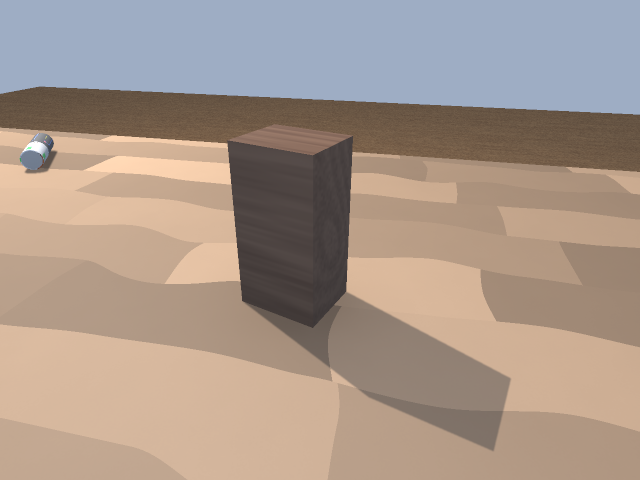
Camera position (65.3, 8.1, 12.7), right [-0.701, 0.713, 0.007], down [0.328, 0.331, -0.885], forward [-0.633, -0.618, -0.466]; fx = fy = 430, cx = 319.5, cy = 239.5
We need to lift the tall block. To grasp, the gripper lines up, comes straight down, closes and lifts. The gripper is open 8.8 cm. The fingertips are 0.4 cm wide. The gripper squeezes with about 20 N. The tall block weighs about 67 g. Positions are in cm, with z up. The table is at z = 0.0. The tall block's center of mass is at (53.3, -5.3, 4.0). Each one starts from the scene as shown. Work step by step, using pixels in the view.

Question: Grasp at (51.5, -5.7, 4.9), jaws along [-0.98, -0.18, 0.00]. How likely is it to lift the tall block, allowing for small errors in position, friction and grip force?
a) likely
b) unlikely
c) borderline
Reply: Open fingertips: (255, 226) and (360, 170)
Their height above the table: 4.9 cm
Way in: clear.
The fingers overlap it by 3.1 cm from their tips.
Width at the pads: 3.5 cm
Once gripped, the pads press on it head-on.
Weight: about 67 g
Center of mass: (293, 224), 0.1 cm horizontally from the middle of where it's gripped
The pads can hold that.
Answer: a

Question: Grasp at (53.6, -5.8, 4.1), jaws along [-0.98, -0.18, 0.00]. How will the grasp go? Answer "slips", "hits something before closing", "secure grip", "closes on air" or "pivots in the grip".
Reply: Open fingertips: (212, 261) and (333, 193)
Their height above the table: 4.1 cm
Way in: clear.
The fingers overlap it by 4.0 cm from their tips.
Width at the pads: 3.3 cm
Once gripped, the pads press on it about 5° from head-on.
Weight: about 67 g
Center of mass: (293, 224), 0.5 cm horizontally from the middle of where it's gripped
The pads can hold that.
Answer: secure grip

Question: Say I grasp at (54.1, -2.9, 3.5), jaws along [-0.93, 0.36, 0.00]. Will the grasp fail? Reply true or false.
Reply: Open fingertips: (213, 281) and (404, 239)
Their height above the table: 3.5 cm
Way in: clear.
The fingers overlap it by 4.5 cm from their tips.
They meet a corner or a slope.
That's too steep for friction to hold.
Answer: true

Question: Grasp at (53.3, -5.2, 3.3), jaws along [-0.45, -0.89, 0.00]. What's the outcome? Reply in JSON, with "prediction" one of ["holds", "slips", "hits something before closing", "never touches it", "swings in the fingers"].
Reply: Open fingertips: (274, 203) and (328, 289)
Their height above the table: 3.3 cm
Way in: clear.
The fingers overlap it by 4.7 cm from their tips.
Width at the pads: 5.2 cm
Once gripped, the pads press on it head-on.
Weight: about 67 g
Center of mass: (293, 224), 0.2 cm horizontally from the middle of where it's gripped
The pads can hold that.
Answer: {"prediction": "holds"}
